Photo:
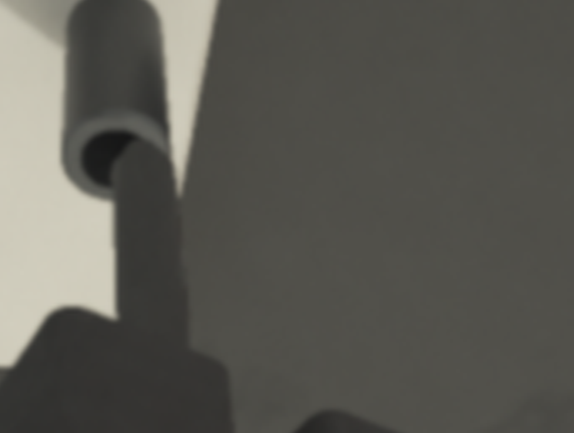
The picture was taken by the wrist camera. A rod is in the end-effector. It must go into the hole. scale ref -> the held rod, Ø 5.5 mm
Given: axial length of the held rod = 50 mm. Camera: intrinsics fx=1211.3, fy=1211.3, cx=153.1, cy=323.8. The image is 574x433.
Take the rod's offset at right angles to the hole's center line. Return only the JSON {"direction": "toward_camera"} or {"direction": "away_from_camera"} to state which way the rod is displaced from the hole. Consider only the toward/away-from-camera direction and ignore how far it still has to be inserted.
{"direction": "toward_camera"}

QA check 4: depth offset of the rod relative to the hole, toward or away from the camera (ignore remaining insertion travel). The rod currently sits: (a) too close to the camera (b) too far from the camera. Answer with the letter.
a

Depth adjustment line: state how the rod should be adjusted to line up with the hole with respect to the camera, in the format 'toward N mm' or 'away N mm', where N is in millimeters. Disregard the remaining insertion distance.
away 3.7 mm

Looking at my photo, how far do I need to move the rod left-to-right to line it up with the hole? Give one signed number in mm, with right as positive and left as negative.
-2.4 mm
